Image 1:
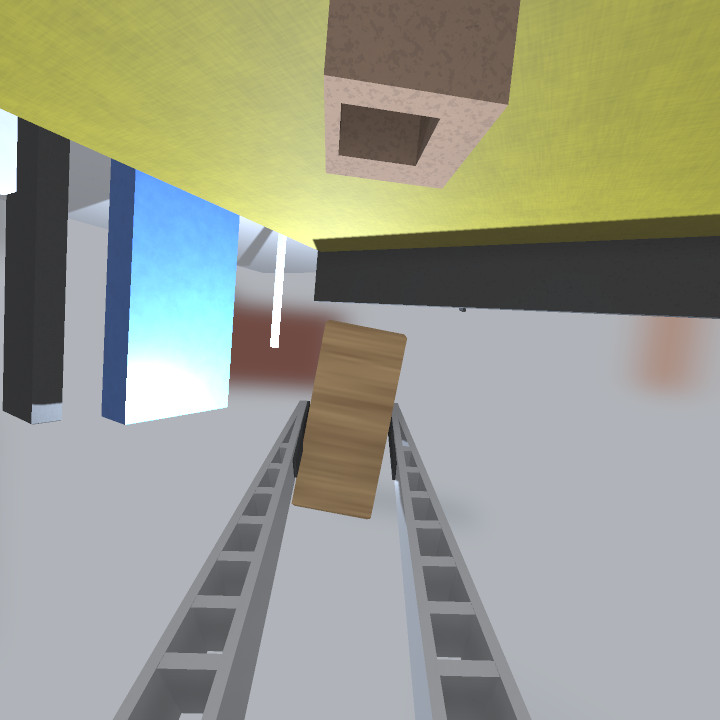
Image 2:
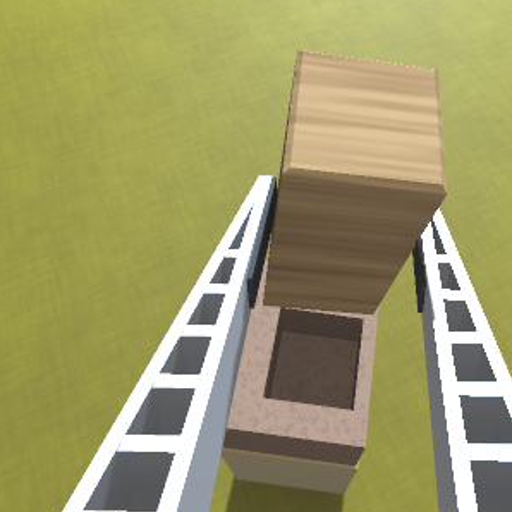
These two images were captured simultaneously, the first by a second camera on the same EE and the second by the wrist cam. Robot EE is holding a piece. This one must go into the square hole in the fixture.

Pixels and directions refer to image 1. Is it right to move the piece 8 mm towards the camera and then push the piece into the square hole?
Not yet. Tilt the piece's back end 6 deg right, pivoting on its tip. Roll it 5 deg clockwise, as seen from its back end. Then make that move, and guide it straight in.
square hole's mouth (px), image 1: (383, 138)
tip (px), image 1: (366, 328)
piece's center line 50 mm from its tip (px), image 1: (342, 449)
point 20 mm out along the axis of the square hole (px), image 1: (378, 195)
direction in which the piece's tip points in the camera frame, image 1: [0.19, -0.98, -0.06]
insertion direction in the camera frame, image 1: [0.09, -0.99, -0.07]
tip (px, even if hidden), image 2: (321, 259)
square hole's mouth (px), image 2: (315, 356)
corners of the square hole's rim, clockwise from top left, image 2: (280, 307), (363, 318), (353, 410), (262, 397)
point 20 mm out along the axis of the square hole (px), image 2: (316, 339)
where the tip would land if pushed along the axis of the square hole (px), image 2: (316, 334)
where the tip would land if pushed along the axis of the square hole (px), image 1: (382, 150)
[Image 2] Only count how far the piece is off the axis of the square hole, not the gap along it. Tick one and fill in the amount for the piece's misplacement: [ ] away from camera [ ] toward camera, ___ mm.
Away from camera, 8 mm
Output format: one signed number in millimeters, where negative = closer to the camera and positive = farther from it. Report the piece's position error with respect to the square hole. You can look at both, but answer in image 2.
8
